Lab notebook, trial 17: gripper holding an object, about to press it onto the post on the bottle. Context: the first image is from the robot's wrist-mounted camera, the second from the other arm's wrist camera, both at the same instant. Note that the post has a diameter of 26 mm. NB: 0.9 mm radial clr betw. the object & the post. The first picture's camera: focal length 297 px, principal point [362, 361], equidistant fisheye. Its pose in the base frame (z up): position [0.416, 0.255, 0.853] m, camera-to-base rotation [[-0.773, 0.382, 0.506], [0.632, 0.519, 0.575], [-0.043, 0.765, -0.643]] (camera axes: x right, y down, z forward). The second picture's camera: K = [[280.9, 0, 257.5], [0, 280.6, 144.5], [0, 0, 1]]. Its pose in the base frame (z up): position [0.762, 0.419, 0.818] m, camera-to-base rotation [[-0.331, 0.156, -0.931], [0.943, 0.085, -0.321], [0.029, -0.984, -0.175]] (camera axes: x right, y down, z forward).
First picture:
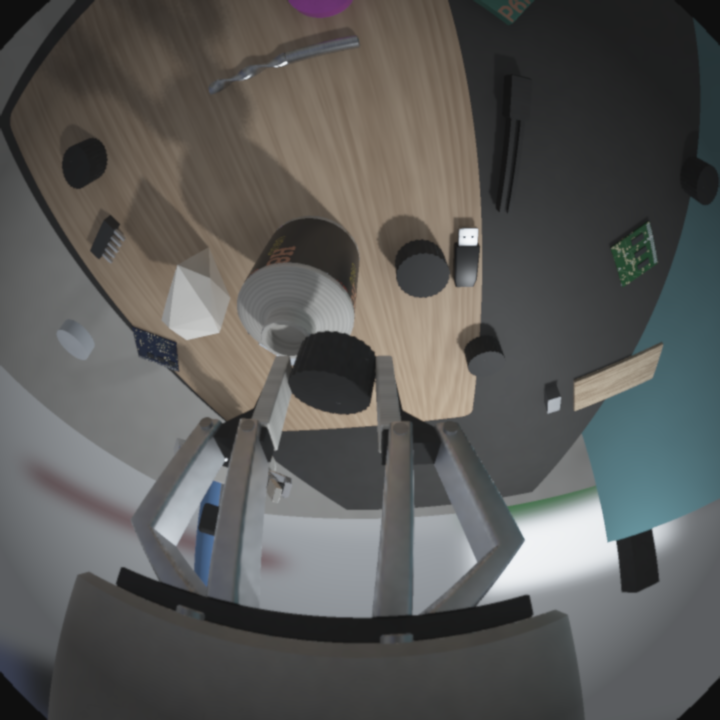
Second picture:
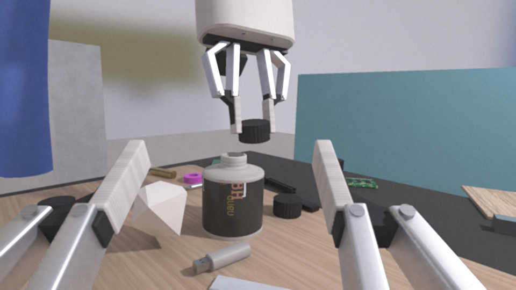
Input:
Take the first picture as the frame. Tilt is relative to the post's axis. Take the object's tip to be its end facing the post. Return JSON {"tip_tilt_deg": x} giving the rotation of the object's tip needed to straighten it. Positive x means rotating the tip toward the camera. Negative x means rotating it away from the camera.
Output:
{"tip_tilt_deg": -6}
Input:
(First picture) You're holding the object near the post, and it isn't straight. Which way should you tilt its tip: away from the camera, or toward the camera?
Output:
away
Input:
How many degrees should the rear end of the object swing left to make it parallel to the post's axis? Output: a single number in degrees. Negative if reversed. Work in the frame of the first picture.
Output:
-6
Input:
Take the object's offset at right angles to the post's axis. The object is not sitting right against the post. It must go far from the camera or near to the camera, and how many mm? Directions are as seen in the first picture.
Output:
Far from the camera, by 11.9 mm.
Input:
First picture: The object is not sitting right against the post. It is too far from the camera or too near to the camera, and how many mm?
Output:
Too near to the camera, by 11.9 mm.
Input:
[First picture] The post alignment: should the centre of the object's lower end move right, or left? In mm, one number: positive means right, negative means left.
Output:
-24.4
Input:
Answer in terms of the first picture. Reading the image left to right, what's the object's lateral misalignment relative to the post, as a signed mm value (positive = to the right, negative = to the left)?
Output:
+24.4 mm
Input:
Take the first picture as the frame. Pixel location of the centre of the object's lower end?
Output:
[338, 357]
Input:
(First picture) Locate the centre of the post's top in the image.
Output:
[286, 341]
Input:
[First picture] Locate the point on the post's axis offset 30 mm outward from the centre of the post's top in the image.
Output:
[272, 393]
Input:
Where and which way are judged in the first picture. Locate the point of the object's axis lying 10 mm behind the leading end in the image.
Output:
[333, 376]
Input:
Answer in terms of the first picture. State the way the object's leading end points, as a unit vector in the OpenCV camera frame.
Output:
[0.18, -0.80, 0.57]
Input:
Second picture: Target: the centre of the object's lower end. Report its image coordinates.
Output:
[254, 139]
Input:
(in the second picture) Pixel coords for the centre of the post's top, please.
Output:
[233, 154]
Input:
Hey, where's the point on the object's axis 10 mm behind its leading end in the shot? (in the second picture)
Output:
[253, 130]
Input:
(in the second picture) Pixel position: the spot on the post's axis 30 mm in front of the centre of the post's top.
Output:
[234, 124]
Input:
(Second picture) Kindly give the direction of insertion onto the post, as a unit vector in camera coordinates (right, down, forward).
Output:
[-0.03, 0.98, 0.18]
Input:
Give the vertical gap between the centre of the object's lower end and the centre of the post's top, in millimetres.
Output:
13.2 mm
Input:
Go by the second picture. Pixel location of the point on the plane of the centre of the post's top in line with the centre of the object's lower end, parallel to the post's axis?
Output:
[254, 151]
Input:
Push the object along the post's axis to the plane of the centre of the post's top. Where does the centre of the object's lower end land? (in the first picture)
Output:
[341, 335]
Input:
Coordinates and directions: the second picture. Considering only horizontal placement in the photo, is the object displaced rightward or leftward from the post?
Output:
It's displaced rightward.
